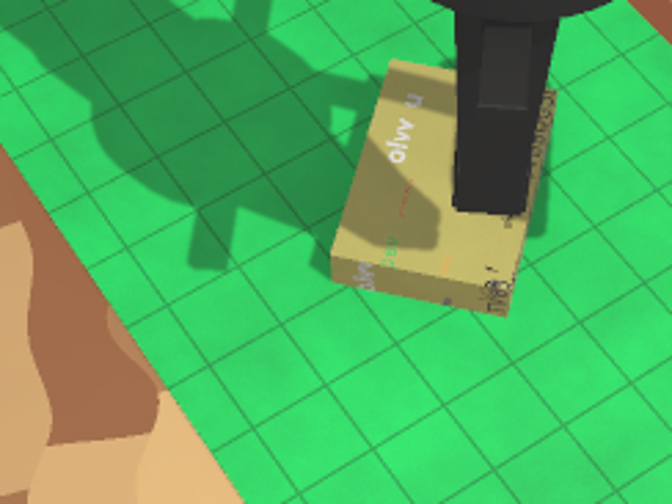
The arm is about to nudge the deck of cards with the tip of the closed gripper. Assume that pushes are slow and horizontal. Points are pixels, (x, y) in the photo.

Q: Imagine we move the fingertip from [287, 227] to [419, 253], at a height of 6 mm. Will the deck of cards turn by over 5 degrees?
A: Yes.
